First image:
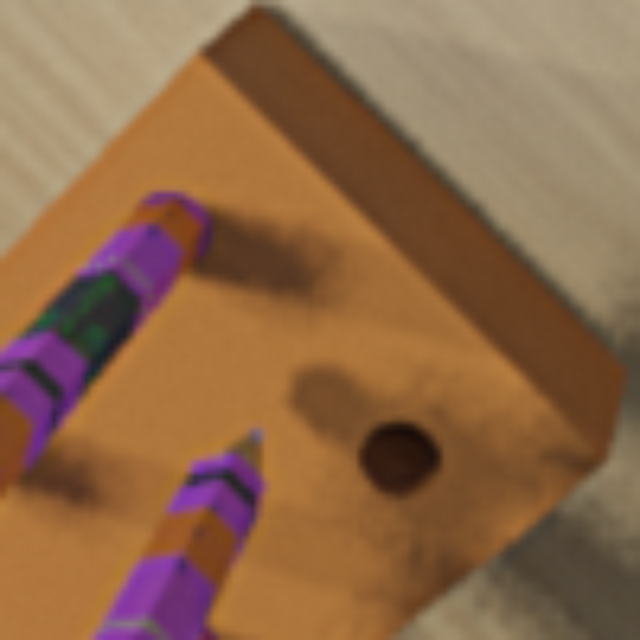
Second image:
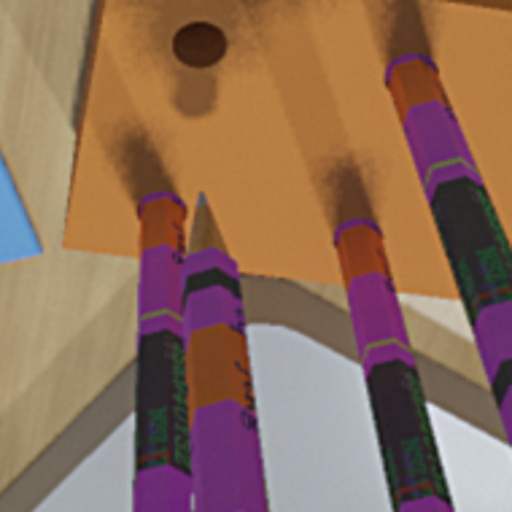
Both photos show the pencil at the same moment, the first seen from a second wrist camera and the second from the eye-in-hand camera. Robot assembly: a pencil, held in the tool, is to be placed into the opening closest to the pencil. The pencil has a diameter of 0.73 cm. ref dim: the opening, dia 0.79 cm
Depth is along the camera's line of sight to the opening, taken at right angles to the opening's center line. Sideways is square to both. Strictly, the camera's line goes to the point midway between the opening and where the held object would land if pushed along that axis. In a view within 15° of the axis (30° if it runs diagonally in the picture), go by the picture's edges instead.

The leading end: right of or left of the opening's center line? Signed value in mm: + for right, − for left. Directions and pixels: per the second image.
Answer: -1
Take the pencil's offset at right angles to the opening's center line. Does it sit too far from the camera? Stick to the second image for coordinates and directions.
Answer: Yes.
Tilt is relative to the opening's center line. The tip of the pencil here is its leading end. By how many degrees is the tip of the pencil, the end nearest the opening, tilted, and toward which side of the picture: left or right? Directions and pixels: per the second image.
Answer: 1.8° to the left
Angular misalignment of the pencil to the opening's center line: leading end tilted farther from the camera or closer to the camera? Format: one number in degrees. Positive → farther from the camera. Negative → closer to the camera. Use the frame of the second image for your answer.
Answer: +1.3
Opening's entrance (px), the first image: (400, 459)
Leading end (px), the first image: (257, 432)
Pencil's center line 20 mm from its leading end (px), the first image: (208, 523)
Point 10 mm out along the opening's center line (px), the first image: (383, 497)
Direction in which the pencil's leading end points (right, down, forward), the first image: [0.32, -0.41, 0.86]
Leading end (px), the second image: (201, 193)
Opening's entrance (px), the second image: (199, 45)
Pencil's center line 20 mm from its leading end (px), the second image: (213, 316)
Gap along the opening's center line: 15 mm
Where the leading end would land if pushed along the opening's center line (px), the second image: (197, 120)
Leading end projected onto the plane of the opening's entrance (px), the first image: (289, 379)
